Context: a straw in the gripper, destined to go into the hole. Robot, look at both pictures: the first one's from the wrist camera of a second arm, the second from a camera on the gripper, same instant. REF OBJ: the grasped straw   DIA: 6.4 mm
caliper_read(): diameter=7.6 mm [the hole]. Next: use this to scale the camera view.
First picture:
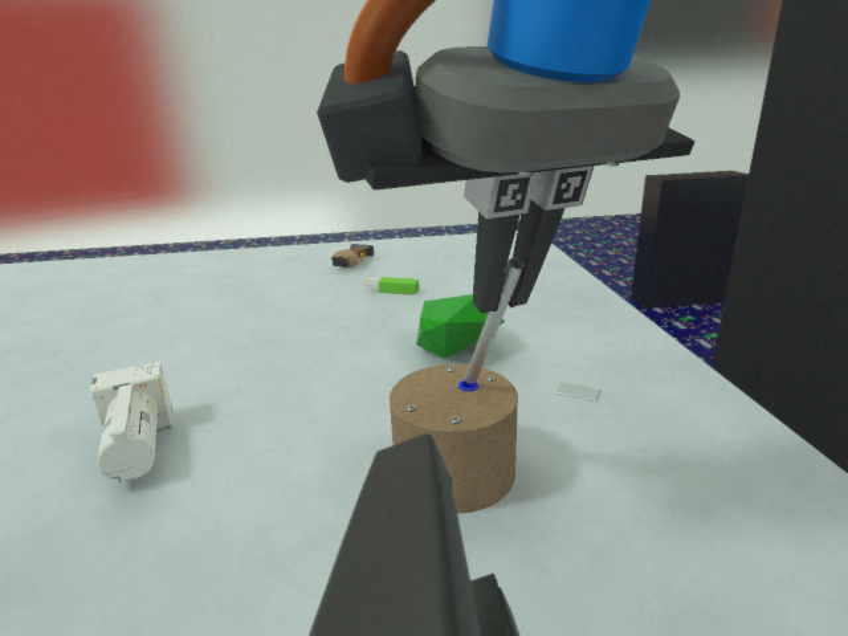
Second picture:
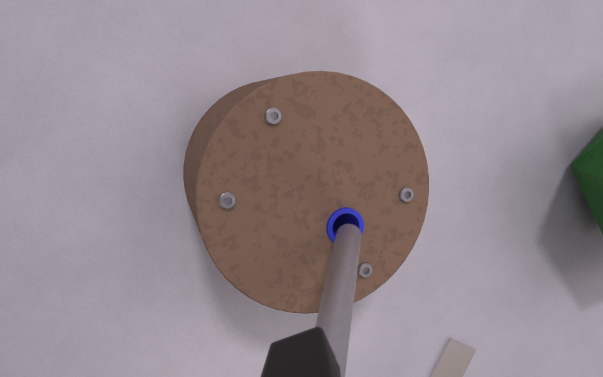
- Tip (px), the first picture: (470, 378)
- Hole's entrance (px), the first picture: (468, 384)
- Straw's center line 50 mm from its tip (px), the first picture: (496, 313)
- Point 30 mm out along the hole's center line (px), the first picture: (468, 330)
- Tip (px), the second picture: (348, 235)
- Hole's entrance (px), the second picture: (346, 227)
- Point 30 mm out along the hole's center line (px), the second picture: (400, 261)
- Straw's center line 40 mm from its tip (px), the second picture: (332, 329)
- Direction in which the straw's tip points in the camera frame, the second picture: [0.16, -0.34, 0.93]
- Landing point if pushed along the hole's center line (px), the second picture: (343, 231)
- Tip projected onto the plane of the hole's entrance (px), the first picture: (470, 385)

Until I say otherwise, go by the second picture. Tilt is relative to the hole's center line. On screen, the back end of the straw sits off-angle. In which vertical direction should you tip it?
Up

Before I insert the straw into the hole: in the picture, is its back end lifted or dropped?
Dropped

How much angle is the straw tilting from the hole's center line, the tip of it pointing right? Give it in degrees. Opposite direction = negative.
26

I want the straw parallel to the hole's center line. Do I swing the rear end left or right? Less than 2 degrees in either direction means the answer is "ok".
Right

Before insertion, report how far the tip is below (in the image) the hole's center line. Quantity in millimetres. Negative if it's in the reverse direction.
1

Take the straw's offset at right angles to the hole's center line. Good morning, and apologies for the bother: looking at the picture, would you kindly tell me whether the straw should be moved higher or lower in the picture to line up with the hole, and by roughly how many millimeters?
Higher, by 1 mm

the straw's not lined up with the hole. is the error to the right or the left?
to the left

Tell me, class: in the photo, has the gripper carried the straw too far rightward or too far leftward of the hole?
It has carried it too far leftward.
